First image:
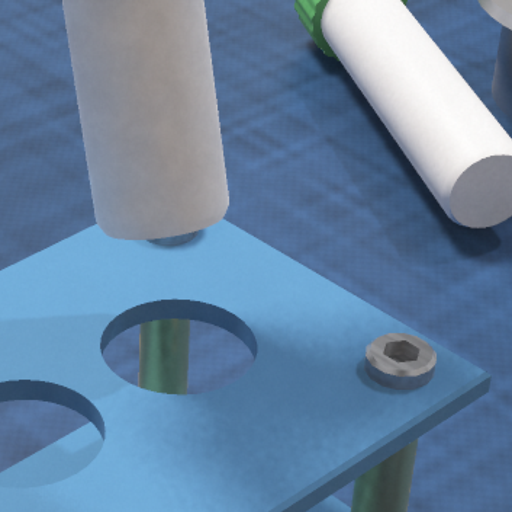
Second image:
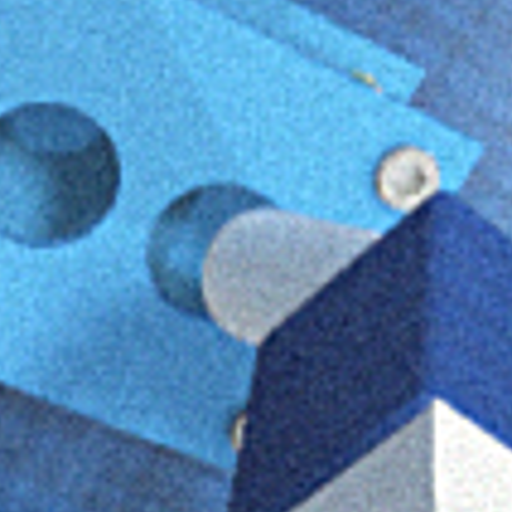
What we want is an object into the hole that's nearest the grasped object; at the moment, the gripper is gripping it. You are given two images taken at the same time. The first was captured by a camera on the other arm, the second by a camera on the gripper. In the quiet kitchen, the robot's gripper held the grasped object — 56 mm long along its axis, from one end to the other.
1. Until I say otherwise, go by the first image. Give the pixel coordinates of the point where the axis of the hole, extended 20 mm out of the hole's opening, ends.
x=186, y=143
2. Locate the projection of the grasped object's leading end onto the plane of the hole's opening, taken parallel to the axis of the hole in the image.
x=161, y=323
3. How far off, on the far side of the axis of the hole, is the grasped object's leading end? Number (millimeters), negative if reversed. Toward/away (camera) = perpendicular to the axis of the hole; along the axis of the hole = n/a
3.1
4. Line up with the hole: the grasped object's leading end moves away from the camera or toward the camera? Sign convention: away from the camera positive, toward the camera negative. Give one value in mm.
-3.1
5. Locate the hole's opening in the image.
x=178, y=345
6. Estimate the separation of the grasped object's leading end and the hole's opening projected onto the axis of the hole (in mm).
10.5
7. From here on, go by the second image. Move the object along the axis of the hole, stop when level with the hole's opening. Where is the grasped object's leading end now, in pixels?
x=246, y=226
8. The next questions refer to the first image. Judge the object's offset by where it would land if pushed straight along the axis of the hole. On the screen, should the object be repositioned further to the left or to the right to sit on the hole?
It should be repositioned further to the right.
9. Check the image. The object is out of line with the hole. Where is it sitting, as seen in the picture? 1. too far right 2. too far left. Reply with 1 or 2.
2
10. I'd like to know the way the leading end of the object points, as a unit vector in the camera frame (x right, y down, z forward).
[0.16, 0.93, 0.32]
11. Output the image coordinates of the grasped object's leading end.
x=164, y=222
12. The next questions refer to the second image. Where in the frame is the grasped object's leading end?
x=261, y=274
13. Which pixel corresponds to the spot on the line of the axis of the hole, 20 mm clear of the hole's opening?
x=246, y=355
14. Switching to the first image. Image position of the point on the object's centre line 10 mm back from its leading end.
x=147, y=104
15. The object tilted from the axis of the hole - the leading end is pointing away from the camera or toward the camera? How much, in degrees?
19° toward
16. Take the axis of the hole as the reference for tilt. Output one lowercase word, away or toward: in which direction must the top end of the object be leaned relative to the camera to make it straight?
toward
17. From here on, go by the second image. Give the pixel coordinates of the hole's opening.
x=219, y=253
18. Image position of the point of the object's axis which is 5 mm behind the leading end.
x=284, y=282
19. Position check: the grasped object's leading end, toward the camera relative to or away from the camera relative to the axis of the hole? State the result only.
toward
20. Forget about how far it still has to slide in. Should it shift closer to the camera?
No
